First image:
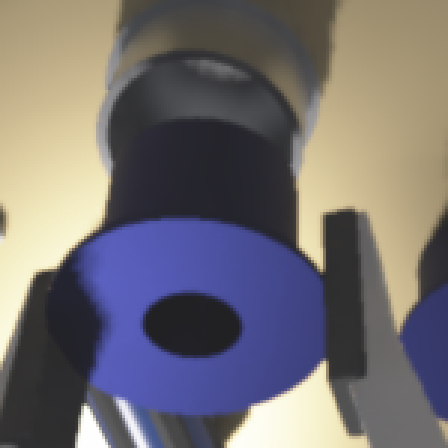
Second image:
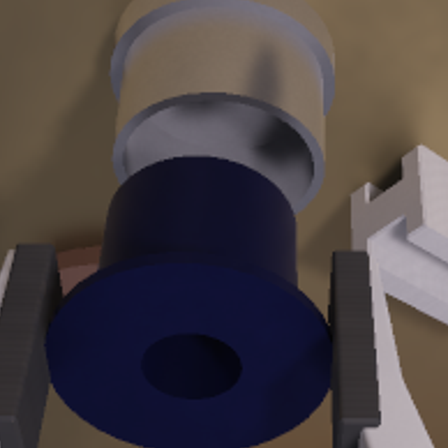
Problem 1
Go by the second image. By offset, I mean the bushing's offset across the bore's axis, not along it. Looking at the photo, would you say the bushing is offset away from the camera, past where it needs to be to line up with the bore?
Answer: No
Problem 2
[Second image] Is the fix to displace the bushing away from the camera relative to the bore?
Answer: Yes
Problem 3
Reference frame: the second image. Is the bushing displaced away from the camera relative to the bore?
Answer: No
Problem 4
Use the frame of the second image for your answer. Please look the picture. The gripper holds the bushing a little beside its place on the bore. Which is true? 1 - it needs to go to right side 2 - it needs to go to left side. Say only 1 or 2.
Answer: 1
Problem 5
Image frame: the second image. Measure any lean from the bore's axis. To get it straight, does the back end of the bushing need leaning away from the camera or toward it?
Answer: Away from the camera
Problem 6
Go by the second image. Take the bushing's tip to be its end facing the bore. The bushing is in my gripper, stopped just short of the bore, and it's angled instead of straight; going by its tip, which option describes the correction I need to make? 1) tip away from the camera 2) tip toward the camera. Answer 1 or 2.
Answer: 2
